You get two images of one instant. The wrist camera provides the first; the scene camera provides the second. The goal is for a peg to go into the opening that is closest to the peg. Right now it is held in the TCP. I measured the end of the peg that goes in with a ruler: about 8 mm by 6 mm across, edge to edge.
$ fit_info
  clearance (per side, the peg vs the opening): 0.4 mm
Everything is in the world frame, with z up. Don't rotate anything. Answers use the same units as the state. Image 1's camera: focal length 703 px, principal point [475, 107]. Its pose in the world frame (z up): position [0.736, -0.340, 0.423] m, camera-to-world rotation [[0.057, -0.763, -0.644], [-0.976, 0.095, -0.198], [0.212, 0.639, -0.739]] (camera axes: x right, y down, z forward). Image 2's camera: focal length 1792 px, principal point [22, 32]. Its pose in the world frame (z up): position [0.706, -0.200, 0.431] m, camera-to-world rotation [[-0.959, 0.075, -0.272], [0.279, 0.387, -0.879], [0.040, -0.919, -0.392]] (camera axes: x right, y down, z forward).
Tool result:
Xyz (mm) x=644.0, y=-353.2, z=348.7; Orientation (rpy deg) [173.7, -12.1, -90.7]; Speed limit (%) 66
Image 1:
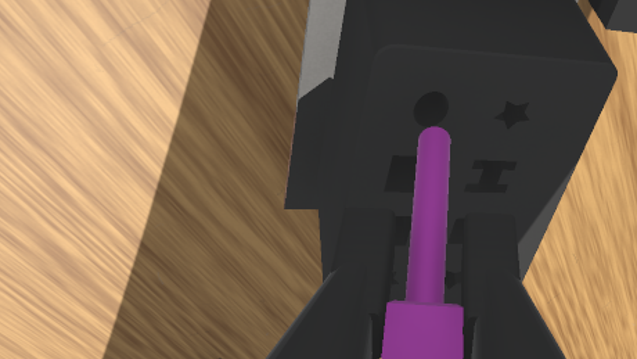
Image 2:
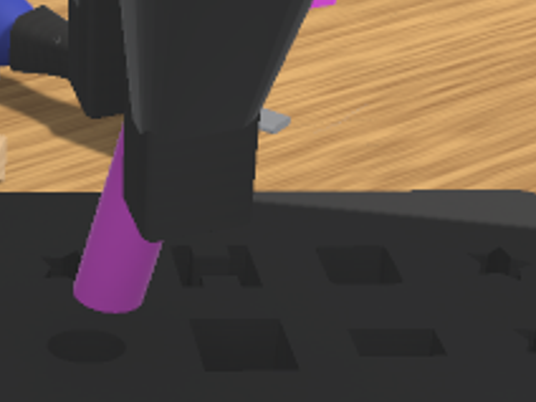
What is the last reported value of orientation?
[173.7, -12.1, -90.7]
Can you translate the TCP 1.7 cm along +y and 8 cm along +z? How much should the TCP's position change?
x=0.0, y=17.0, z=80.0
